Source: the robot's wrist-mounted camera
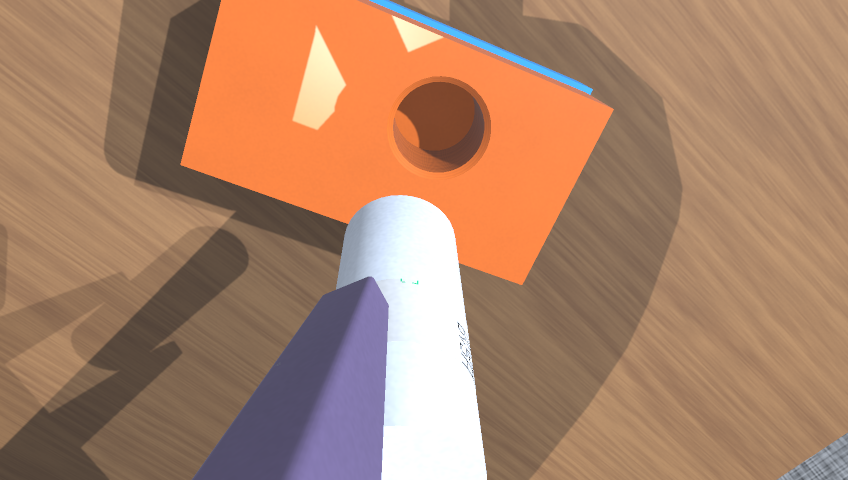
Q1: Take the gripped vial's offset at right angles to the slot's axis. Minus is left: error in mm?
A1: -10.3 mm

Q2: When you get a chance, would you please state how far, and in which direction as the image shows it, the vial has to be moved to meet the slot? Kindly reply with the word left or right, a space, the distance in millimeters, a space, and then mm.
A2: right 10.3 mm

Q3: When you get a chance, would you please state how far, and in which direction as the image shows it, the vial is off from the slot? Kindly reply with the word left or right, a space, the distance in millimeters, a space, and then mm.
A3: left 10.3 mm

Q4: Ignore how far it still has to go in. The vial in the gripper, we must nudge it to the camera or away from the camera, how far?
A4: To the camera, 10.2 mm.

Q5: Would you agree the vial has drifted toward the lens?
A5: No

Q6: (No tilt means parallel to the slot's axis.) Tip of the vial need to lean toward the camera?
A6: No

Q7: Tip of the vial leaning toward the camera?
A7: Yes

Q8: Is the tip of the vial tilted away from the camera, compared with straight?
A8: No
